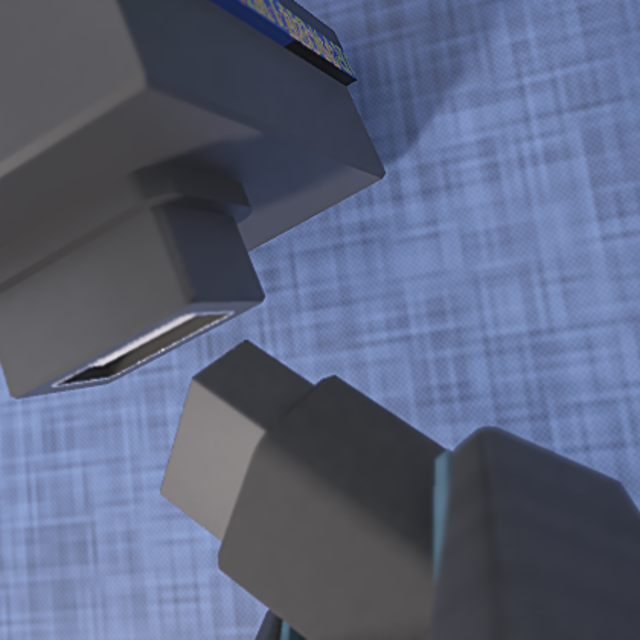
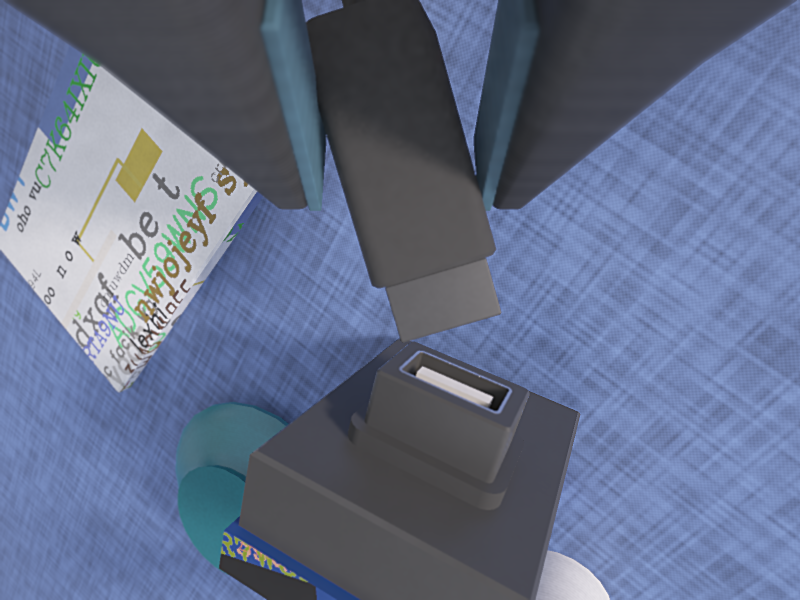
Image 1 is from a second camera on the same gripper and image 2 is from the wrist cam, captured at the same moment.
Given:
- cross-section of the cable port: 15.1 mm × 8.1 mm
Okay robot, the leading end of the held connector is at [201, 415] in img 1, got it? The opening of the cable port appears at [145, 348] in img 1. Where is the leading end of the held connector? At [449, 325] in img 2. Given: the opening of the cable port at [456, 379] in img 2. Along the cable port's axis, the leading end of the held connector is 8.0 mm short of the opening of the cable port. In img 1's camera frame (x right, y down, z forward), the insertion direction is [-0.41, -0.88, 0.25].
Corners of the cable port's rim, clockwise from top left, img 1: [53, 385], [185, 314], [232, 312], [111, 376]

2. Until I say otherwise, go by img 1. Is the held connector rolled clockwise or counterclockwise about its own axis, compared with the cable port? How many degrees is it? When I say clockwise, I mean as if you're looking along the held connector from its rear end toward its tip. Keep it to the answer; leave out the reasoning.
Counterclockwise, 24°

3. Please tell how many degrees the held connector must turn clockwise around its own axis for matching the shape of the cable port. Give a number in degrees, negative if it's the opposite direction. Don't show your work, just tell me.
24
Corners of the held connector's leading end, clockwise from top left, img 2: [402, 334], [493, 308], [502, 314], [401, 343]

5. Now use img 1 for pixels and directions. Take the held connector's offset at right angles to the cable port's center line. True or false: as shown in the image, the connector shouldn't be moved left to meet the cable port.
False
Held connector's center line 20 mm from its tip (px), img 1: [383, 547]
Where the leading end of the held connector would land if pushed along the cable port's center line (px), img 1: [171, 333]

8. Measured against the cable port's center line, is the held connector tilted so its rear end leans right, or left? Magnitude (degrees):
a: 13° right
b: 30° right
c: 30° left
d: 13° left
b

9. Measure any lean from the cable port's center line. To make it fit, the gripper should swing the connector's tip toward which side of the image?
Right
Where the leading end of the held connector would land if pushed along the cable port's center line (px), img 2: [435, 372]
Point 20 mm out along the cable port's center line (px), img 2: [495, 255]
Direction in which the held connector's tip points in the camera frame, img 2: [0.28, 0.95, 0.09]
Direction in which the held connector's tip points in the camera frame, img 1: [-0.83, -0.47, 0.28]
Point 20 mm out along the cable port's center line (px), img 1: [220, 558]

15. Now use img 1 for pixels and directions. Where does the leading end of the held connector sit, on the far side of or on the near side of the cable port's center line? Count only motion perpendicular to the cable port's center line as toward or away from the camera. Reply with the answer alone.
Near side

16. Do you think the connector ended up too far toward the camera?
Yes
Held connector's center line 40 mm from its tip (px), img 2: [370, 50]

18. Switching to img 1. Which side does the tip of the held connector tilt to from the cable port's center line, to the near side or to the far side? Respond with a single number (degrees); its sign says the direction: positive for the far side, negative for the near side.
18

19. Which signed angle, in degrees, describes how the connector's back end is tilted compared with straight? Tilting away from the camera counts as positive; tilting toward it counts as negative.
-18°
